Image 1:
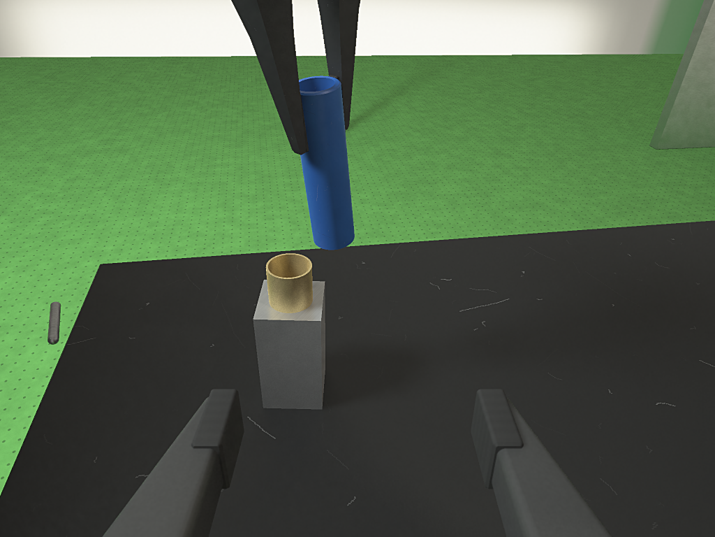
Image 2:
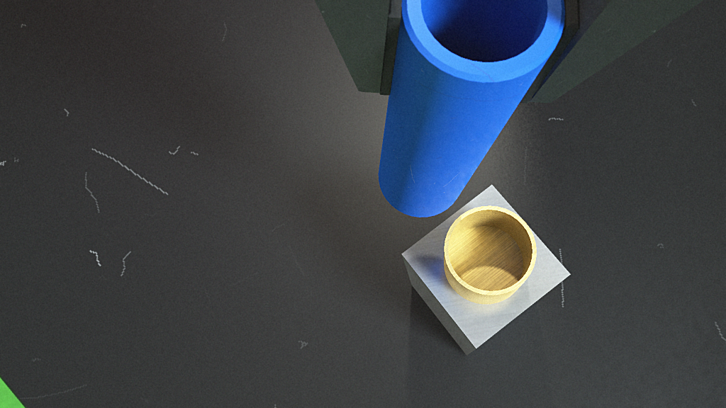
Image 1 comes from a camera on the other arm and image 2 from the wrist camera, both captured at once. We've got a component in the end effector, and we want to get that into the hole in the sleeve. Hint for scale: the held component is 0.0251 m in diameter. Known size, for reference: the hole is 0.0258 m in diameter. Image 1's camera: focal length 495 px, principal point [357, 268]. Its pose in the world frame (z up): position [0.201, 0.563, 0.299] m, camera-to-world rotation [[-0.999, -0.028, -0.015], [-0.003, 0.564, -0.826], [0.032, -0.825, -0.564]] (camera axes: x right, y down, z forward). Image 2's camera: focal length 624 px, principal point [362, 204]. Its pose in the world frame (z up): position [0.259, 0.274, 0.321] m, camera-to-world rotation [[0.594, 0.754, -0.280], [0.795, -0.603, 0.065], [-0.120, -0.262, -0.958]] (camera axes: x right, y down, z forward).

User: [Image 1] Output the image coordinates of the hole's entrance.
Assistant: [289, 265]
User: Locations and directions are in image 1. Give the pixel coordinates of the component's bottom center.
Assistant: [334, 237]
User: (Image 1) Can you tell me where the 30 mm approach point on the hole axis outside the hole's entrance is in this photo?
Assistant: [286, 222]
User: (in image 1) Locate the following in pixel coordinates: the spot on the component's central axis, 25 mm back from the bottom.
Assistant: [329, 202]
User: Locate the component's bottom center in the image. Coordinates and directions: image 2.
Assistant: [420, 175]
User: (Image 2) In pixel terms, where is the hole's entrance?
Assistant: [489, 249]
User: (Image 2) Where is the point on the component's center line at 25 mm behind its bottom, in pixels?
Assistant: [430, 148]
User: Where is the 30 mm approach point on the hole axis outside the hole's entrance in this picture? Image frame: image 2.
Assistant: [498, 228]
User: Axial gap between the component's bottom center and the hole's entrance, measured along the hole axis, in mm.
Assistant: 18.3 mm
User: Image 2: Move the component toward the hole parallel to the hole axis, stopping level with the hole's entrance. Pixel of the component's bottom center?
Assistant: [422, 193]
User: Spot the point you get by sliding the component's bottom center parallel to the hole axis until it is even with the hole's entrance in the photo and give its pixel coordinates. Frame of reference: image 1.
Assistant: [333, 262]
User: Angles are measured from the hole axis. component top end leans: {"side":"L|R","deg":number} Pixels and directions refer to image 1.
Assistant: {"side":"L","deg":6}
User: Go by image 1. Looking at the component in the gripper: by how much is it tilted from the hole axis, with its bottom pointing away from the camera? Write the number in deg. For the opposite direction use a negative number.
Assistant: 5
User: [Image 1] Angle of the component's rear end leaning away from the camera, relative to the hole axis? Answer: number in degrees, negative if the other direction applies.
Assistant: -5
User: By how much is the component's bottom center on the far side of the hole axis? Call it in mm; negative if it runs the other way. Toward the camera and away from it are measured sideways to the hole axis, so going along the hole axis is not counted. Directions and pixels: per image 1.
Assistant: 2.4
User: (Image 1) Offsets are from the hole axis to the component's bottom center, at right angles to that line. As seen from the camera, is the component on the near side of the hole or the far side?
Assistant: far
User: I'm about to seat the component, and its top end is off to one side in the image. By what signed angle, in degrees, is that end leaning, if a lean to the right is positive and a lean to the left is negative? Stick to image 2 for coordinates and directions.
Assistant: 8°
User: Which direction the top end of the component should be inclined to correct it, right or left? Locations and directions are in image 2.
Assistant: It should be inclined to the left.
